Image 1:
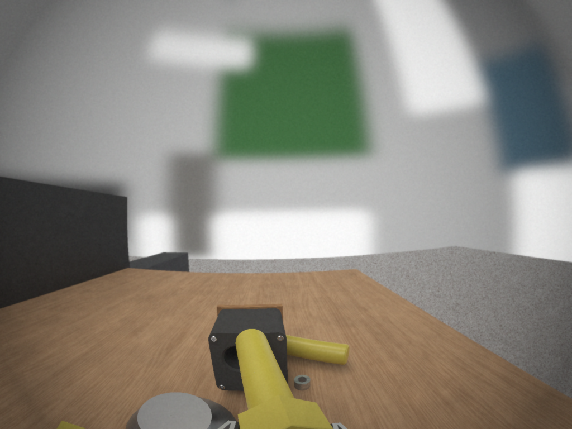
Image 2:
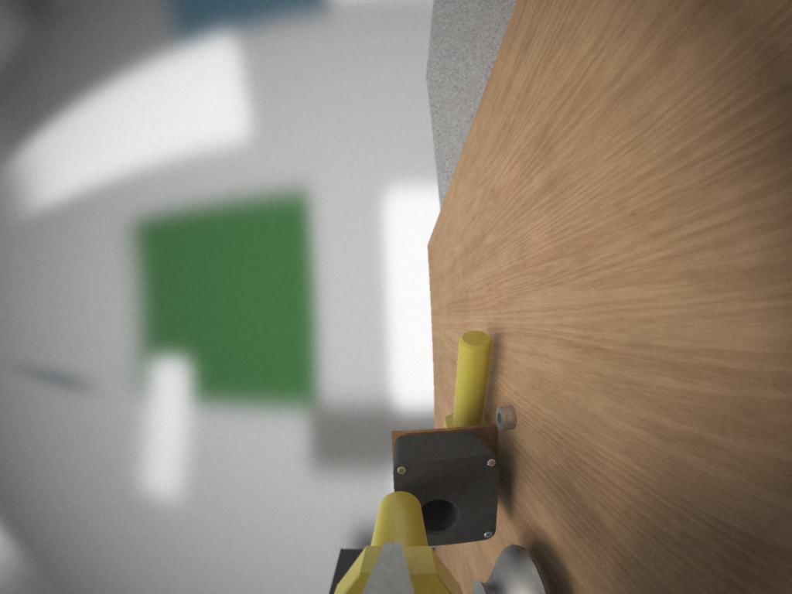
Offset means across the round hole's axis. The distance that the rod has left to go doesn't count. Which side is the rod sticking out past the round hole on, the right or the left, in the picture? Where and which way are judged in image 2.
left
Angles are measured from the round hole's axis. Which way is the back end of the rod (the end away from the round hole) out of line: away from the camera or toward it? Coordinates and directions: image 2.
Toward it
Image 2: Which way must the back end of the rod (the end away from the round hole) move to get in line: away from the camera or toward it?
Away from the camera
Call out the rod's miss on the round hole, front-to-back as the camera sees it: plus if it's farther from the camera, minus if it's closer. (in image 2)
-14.9 mm
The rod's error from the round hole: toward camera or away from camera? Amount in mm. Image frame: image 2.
Toward camera, 14.9 mm.
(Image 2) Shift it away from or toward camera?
Away
